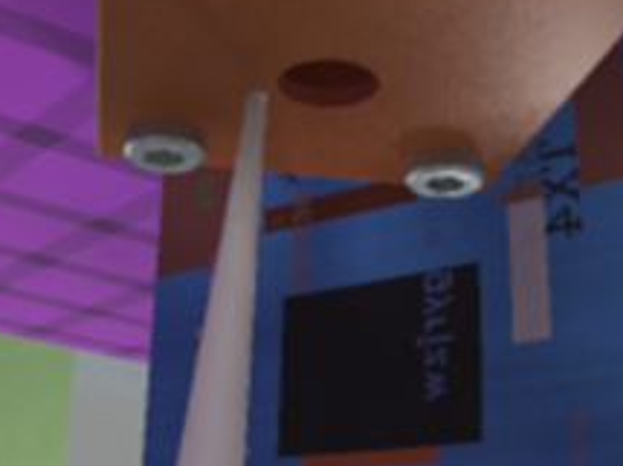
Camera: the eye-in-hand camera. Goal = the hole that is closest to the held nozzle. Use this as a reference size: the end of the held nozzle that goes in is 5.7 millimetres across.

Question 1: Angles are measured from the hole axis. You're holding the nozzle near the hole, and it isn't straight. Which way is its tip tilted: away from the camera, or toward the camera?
toward

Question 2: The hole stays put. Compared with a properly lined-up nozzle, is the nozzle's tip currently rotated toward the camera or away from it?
The tip is rotated 15° toward the camera.

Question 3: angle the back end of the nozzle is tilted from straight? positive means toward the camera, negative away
-15°

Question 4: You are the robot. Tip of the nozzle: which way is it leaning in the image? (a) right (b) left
a

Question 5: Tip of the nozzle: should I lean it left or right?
Left.

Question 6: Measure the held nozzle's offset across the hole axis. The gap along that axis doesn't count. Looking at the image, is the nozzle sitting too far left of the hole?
Yes

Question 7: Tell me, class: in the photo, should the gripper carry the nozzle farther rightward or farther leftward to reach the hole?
It should carry it farther rightward.

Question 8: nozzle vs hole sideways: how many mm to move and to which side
4.8 mm, right

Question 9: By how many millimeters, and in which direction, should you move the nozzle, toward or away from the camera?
0.9 mm away from the camera
